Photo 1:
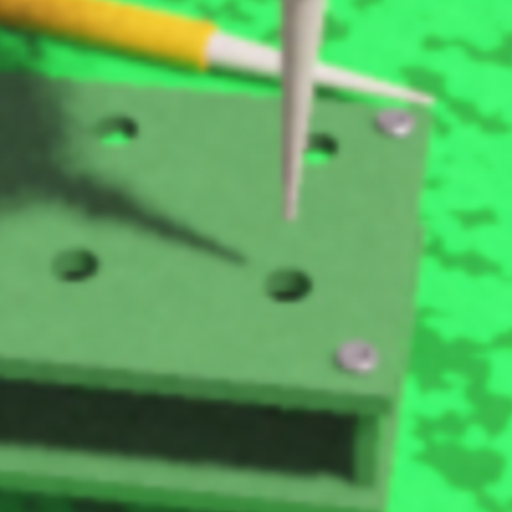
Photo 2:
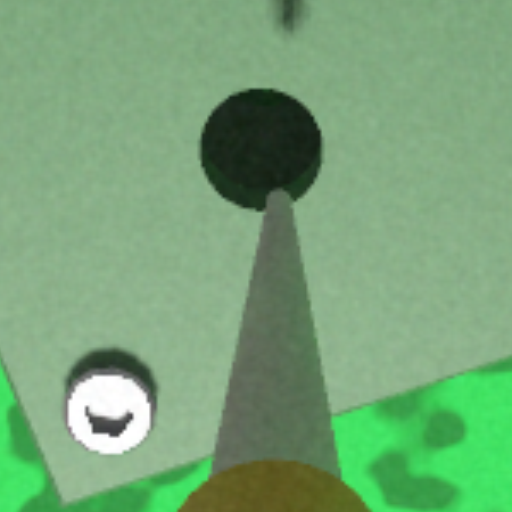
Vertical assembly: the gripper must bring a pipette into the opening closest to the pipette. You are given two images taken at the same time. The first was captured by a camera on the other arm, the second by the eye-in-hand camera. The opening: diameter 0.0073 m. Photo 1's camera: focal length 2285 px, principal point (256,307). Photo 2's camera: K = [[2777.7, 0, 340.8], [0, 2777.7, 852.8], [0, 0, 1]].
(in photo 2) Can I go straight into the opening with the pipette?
No. Swing the pipette's rear end 2.7° closer to the camera, pivoting on its leading end. Move the pipette 1.1 mm left and 0.5 mm farther from the camera. Then push it straight in.

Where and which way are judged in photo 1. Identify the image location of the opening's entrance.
(287,285)

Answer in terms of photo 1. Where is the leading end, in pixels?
(288,217)

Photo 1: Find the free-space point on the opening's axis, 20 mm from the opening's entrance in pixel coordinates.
(288,180)

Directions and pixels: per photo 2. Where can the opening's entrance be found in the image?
(261,150)

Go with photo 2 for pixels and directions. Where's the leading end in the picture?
(279,201)

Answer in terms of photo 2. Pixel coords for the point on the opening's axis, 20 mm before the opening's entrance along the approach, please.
(257,254)

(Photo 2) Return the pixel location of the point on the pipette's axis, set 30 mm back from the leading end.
(276,420)

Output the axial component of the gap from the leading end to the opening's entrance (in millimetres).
11.9 mm

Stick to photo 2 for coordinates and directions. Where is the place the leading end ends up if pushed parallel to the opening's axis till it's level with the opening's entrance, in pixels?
(280,142)

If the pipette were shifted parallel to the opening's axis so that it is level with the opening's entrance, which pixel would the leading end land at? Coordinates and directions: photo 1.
(288,279)

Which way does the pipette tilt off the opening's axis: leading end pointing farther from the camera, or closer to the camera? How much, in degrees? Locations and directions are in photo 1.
Farther, 1.2°

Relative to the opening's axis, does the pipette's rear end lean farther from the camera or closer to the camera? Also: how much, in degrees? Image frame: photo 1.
Closer, 1.2°
